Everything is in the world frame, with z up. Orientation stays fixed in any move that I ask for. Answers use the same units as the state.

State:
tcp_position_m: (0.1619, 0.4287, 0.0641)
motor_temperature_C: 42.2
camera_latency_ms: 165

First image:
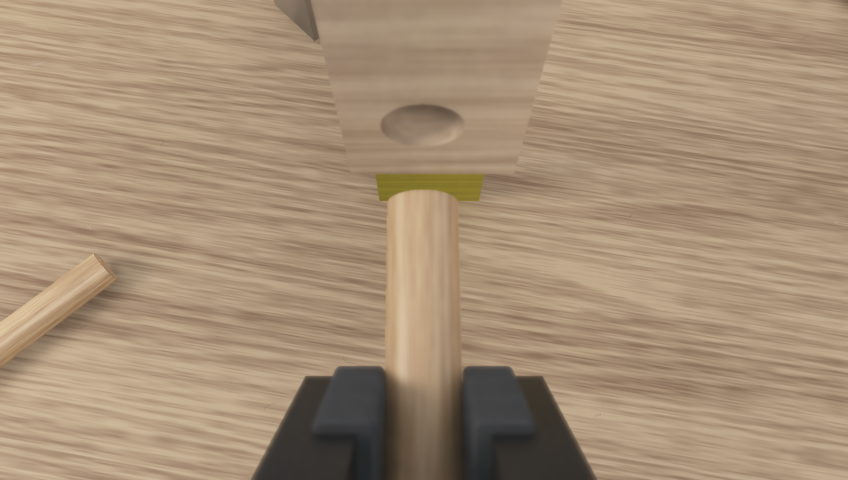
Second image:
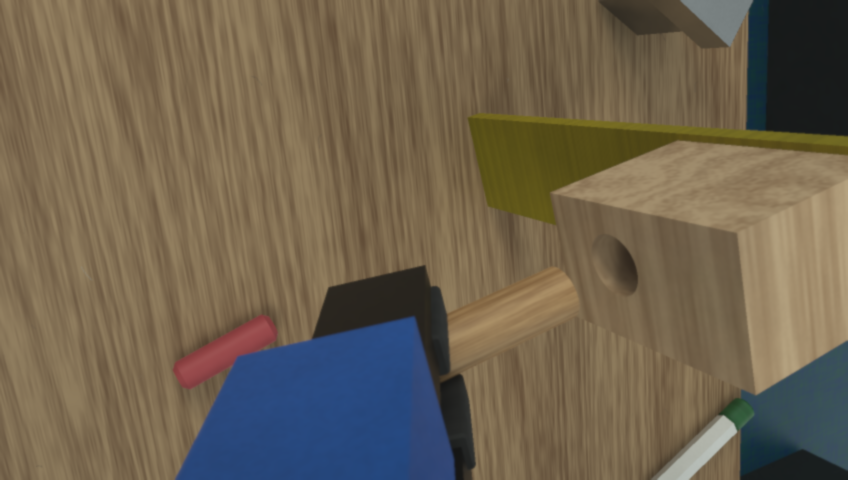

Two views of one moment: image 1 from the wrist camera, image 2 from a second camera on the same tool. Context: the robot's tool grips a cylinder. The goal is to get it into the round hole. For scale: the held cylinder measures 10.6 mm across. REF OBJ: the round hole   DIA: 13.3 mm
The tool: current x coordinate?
0.1619
